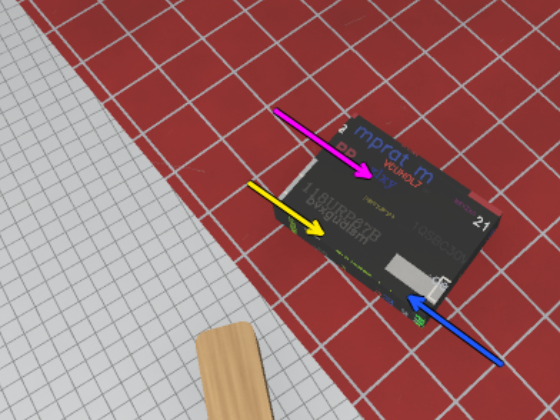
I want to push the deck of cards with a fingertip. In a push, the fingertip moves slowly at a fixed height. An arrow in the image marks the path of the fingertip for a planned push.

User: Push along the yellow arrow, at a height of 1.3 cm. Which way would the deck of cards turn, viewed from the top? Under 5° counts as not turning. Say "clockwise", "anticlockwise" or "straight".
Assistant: anticlockwise

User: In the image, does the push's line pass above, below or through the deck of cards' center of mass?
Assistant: Below it

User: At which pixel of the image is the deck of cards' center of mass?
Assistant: [387, 215]

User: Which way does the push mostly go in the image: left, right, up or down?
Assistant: right
